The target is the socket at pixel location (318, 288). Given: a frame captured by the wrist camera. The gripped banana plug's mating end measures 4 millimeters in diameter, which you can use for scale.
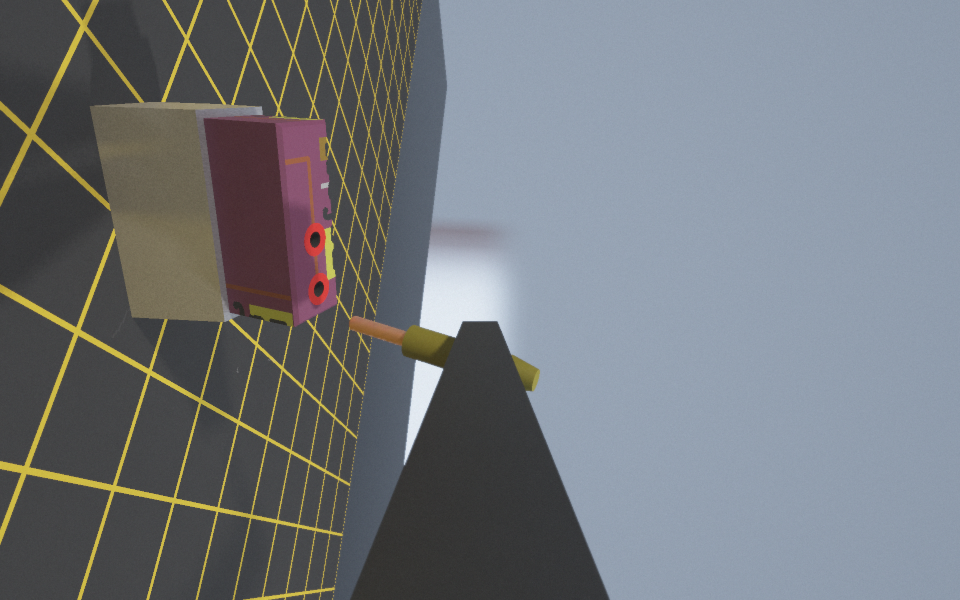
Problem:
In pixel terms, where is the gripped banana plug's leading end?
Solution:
[351, 322]
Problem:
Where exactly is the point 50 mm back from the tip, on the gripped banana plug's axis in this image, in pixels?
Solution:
[525, 377]
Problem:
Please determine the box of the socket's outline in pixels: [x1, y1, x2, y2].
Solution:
[313, 281, 323, 296]
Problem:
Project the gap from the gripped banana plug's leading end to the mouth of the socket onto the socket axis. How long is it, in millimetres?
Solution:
10.0 mm
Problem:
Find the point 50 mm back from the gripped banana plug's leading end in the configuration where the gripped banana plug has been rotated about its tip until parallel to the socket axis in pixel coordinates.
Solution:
[527, 359]
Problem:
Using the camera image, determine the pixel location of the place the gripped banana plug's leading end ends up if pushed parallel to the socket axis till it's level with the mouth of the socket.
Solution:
[321, 315]
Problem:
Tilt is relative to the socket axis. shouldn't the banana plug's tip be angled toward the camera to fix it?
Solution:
no
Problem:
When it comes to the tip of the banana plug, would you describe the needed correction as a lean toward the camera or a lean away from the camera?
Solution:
Away
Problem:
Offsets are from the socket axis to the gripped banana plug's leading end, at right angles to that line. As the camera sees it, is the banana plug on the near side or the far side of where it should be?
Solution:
the far side
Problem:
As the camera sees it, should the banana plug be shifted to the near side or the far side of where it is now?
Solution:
the near side
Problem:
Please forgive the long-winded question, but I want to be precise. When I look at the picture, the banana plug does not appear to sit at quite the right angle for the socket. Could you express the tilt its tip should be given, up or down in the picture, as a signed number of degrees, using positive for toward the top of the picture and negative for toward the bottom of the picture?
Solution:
-5°
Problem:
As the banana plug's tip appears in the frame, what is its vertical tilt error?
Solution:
Tip tilted up
